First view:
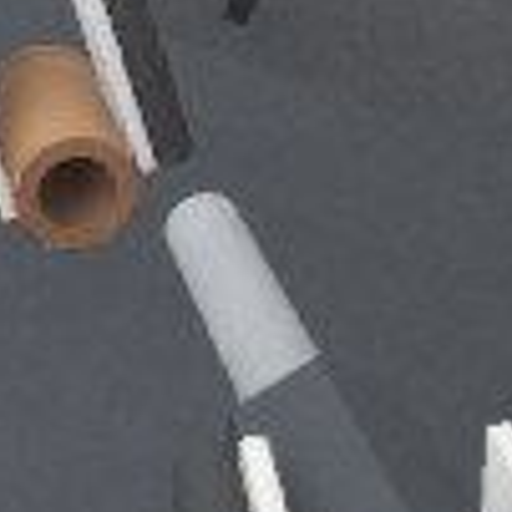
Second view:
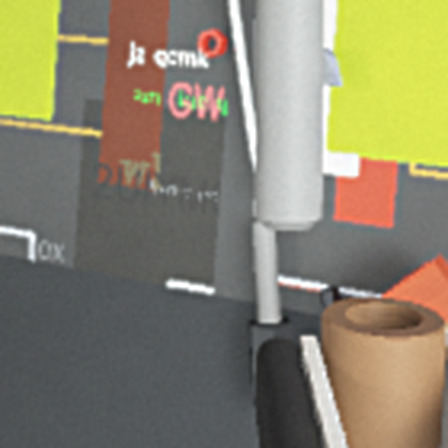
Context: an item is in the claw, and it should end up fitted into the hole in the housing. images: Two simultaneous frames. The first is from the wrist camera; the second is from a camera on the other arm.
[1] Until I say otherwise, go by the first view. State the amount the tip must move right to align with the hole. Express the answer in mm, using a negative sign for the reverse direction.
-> -12.0
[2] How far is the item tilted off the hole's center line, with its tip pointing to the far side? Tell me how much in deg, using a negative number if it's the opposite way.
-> -2.8
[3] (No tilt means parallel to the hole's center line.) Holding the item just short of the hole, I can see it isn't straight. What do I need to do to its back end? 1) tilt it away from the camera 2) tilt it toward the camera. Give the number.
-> 2
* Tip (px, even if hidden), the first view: (199, 221)
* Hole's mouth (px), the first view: (77, 193)
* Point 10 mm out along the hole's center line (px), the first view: (90, 232)
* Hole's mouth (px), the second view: (384, 315)
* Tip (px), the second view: (287, 226)
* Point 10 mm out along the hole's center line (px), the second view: (388, 237)
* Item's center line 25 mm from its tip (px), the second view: (290, 26)
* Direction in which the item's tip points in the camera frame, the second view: [-0.01, 1.00, 0.07]
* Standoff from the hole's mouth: 10.7 mm
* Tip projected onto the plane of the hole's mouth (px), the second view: (284, 308)
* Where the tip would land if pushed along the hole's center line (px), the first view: (179, 181)
